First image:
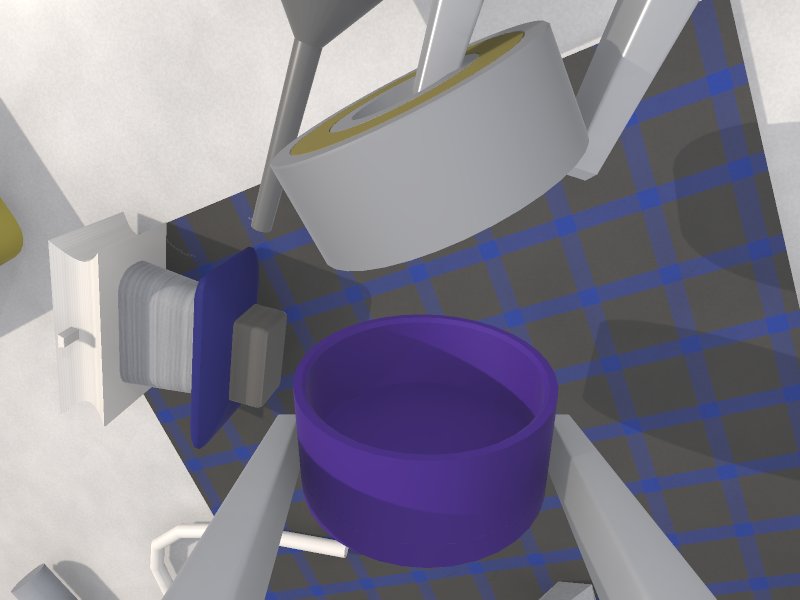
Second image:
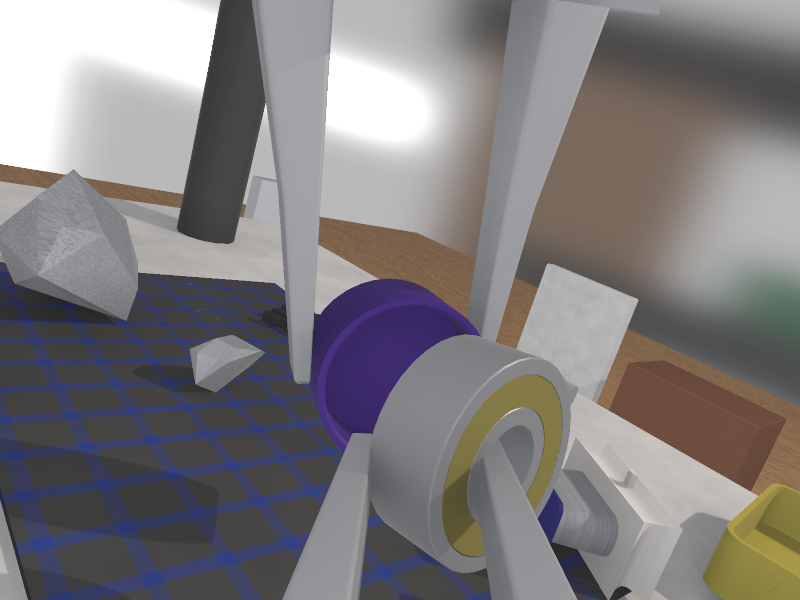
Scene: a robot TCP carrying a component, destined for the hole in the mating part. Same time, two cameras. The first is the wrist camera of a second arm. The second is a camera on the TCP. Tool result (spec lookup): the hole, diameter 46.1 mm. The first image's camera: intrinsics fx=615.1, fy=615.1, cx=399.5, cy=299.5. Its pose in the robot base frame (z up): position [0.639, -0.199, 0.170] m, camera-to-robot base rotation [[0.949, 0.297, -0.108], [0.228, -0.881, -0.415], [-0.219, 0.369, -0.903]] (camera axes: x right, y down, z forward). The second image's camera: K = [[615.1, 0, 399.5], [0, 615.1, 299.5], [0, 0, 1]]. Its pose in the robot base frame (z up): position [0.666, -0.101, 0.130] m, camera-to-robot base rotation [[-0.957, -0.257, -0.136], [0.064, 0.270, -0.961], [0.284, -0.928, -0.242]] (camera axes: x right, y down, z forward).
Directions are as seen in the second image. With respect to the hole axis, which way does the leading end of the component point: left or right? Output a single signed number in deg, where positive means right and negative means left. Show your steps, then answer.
Leading end at (446, 434)
10 mm back along its center line: (481, 452)
If it were straight, that would be at (463, 456)
The difference has a component of 19.6 px right
At about 4.5 px/mm, that's 19.6 / 4.5 = 4.4 mm
Its rear end leans asin(4.4 / 10) = 26° that way, so its leading end points left
Final answer: -26
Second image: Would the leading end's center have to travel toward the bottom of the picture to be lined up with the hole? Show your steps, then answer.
Leading end at (446, 434), hole at (406, 386)
Gap along the axis ≈ 37.7 mm
Pushed straight in, it lands at (397, 371)
Its miss has a component of 16.0 px toward the top of the picture
Scale that way ≈ 3.32 px/mm
Offset = 16.0 / 3.32 = 4.8 mm
Final answer: Yes
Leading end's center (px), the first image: (448, 191)
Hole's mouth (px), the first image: (424, 373)
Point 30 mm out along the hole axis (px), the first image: (427, 227)
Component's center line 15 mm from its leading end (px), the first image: (408, 105)
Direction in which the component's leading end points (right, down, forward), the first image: [0.44, 0.81, 0.39]
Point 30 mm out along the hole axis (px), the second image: (444, 435)
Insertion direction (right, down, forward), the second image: [-0.29, -0.26, 0.92]
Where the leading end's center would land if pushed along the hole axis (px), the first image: (441, 387)
